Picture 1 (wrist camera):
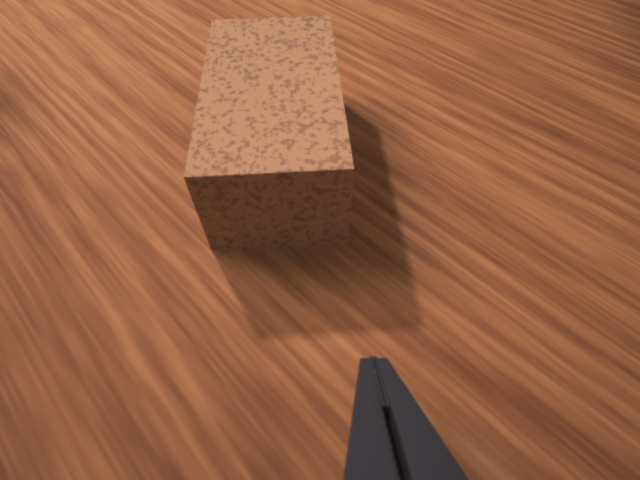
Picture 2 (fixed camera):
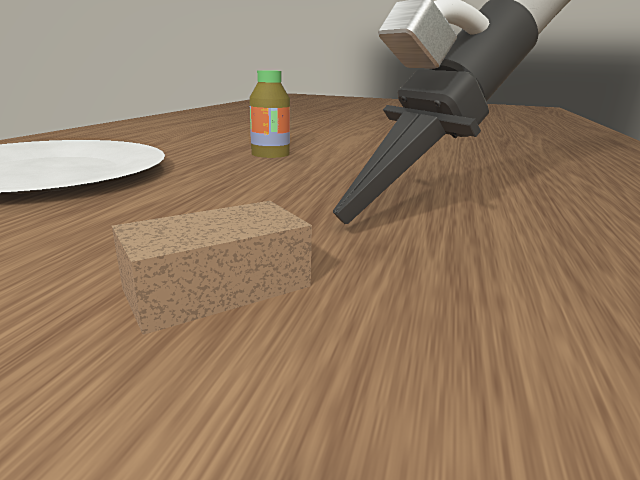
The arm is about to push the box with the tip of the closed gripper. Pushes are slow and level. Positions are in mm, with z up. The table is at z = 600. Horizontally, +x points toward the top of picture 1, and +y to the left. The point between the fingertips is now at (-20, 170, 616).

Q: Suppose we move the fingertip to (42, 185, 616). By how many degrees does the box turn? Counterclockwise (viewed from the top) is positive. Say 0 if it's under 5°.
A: 0
